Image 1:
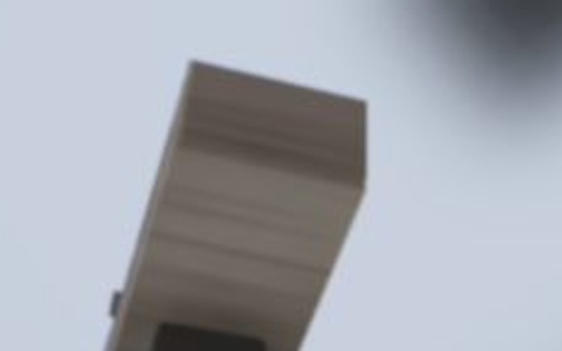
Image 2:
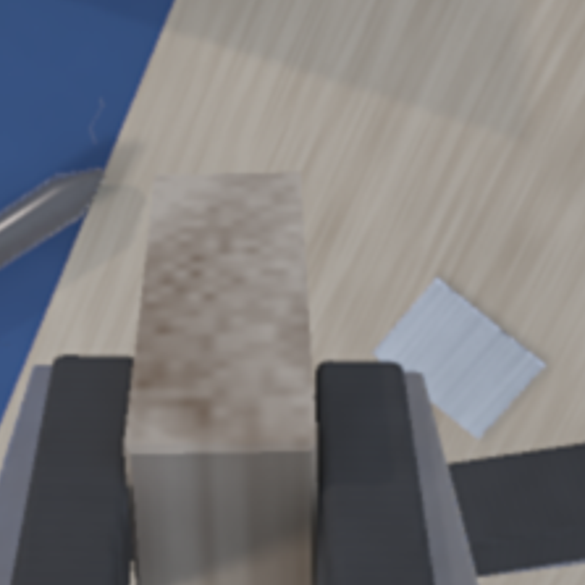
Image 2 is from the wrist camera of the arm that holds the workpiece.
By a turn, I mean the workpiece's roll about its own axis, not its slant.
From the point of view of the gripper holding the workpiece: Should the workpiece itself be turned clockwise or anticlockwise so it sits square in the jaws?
clockwise
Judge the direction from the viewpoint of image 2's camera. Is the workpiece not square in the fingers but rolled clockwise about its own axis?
no
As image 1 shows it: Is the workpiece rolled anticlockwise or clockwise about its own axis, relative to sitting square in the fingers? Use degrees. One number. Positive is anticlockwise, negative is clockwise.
-3
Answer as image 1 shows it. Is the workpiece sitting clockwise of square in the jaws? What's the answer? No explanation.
yes
